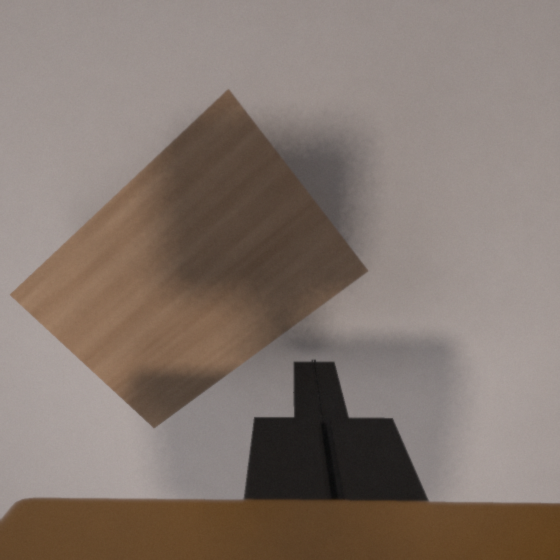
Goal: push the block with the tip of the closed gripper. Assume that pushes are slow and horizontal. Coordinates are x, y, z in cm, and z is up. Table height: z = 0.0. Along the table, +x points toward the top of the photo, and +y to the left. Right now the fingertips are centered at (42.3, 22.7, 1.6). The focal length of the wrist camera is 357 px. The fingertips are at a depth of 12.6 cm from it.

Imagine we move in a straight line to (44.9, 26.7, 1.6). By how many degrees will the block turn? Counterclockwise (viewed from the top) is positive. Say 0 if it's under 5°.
-36

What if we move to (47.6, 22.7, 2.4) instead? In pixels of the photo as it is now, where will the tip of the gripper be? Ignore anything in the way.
(320, 228)

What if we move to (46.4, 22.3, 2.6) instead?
(333, 271)
